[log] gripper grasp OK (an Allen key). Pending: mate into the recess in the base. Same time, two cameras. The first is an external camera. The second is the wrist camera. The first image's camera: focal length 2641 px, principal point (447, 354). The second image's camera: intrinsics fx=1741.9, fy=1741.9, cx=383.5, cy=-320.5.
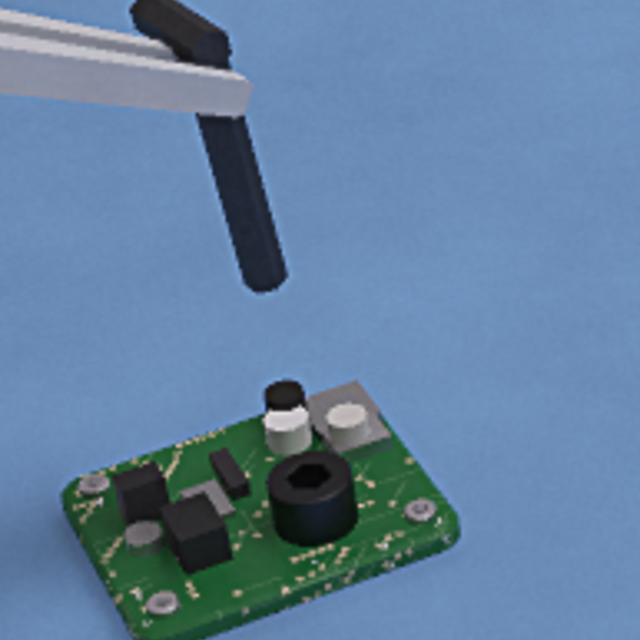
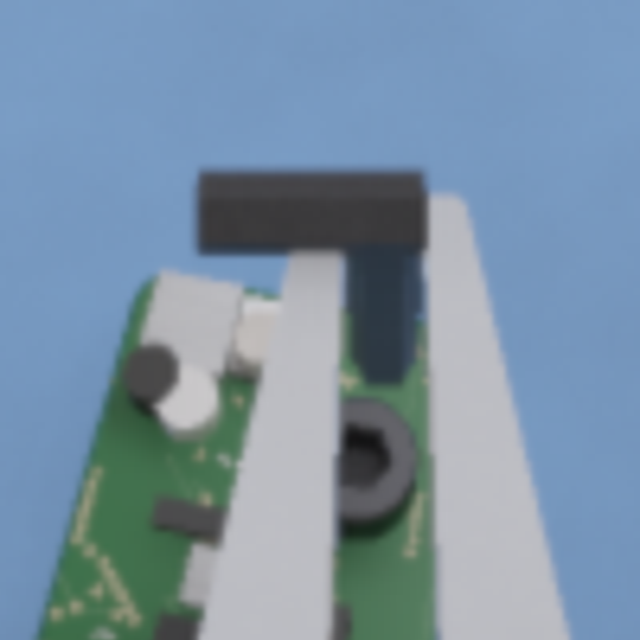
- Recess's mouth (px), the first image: (308, 475)
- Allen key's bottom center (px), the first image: (267, 282)
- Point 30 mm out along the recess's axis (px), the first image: (280, 313)
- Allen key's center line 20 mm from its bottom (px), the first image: (234, 167)
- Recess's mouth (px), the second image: (359, 456)
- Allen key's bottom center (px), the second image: (384, 357)
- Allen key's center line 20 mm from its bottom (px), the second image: (384, 293)
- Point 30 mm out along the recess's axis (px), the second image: (359, 360)
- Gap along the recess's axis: 37.7 mm
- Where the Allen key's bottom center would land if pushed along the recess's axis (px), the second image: (380, 479)
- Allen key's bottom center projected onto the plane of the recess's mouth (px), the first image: (303, 488)
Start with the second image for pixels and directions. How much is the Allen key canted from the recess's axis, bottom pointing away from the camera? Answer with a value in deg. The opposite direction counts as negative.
5
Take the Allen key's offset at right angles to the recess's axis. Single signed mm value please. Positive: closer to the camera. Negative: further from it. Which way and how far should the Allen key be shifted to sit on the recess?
-2.4
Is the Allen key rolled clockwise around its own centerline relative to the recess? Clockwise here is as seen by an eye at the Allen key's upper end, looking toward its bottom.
No
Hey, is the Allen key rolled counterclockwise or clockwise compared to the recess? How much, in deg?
11° counterclockwise
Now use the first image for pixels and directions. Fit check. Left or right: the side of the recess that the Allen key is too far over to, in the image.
Left
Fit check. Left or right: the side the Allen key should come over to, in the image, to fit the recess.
Right
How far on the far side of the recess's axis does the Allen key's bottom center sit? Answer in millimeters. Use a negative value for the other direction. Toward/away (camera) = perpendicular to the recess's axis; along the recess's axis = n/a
-3.2
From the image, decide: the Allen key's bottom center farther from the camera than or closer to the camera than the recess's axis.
Closer
